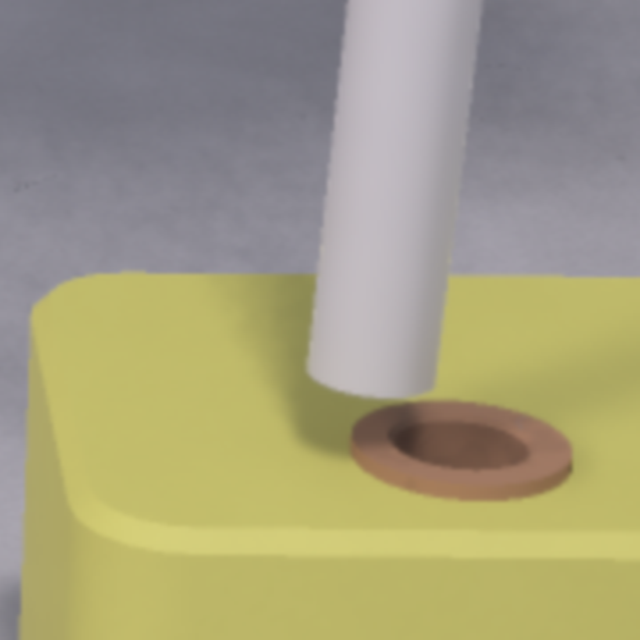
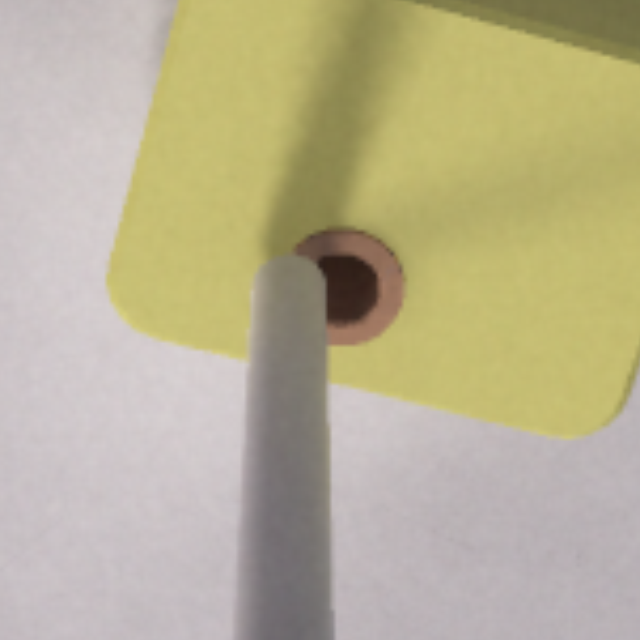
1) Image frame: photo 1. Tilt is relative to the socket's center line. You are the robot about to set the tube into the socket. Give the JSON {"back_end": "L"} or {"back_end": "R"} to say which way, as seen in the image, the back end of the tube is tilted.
{"back_end": "R"}

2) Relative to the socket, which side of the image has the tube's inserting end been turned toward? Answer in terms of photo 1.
Left

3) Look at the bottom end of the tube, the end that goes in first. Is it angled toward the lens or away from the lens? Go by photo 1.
toward

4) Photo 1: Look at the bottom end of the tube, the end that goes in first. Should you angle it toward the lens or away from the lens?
away

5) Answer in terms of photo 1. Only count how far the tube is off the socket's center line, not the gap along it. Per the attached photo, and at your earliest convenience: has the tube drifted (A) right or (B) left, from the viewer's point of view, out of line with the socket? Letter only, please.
B
